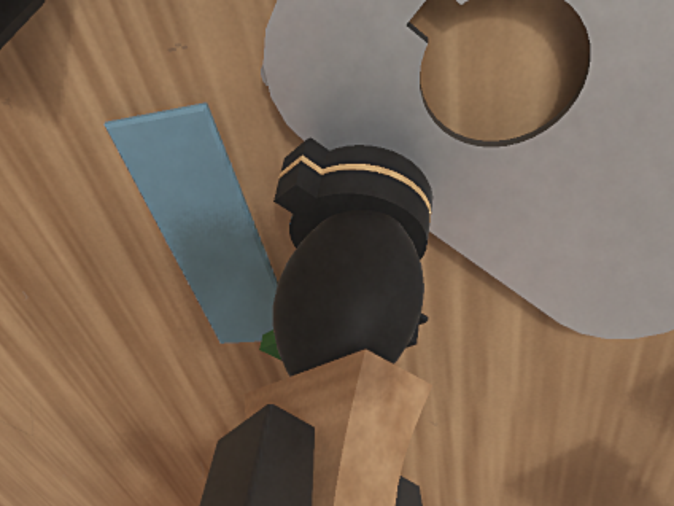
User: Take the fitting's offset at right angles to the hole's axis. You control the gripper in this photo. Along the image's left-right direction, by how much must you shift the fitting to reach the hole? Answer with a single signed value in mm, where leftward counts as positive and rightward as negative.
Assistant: -17 mm

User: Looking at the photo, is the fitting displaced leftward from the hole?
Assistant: Yes

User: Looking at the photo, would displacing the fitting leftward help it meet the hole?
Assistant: No

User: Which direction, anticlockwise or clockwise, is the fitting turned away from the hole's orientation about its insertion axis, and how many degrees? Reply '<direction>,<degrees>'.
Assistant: clockwise,6

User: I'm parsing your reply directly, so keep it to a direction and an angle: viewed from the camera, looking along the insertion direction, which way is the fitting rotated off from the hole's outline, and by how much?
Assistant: clockwise 6°

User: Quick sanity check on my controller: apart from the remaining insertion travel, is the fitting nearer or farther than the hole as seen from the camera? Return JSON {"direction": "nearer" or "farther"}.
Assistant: {"direction": "farther"}

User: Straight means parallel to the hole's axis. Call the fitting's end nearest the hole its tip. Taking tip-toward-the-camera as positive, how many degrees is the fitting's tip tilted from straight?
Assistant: 14 degrees
